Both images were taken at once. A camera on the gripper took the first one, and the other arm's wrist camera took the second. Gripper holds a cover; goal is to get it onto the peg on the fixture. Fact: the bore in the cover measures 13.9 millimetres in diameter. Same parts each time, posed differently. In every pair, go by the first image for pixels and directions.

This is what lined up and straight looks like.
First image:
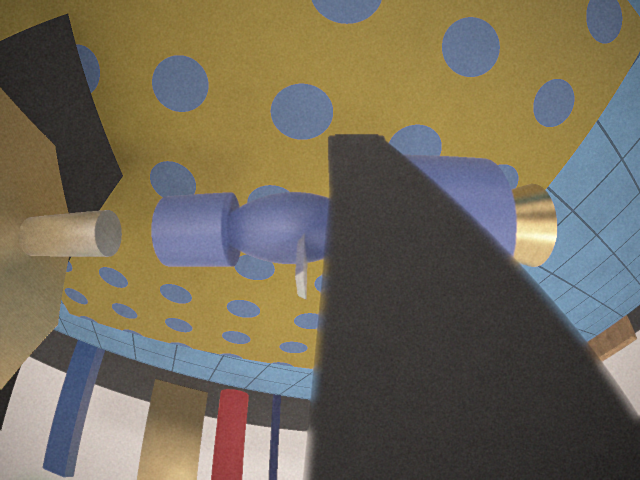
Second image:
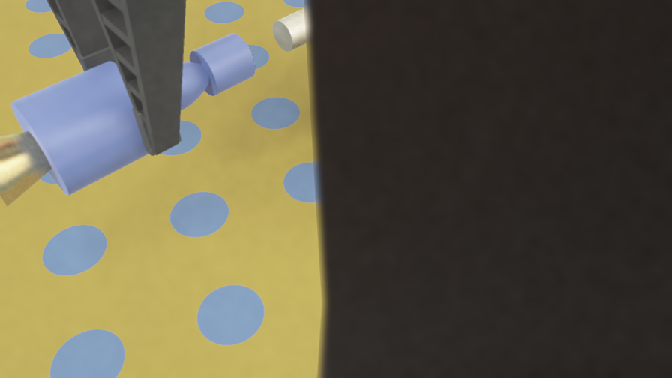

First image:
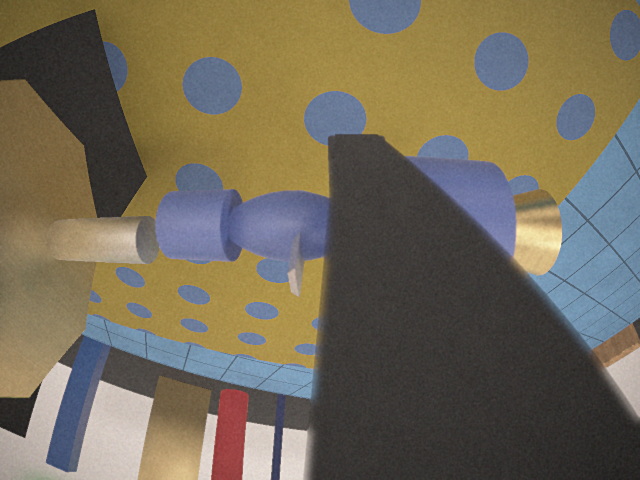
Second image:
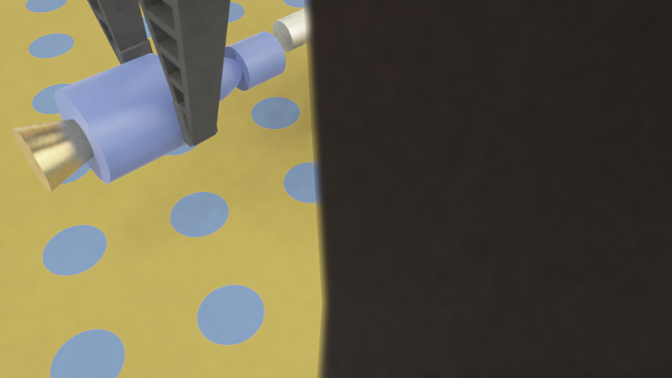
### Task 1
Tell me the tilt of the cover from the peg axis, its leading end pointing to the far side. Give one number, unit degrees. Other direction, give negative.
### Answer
3
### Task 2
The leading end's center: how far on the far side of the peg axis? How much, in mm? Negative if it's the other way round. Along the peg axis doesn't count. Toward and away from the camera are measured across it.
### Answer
0.7
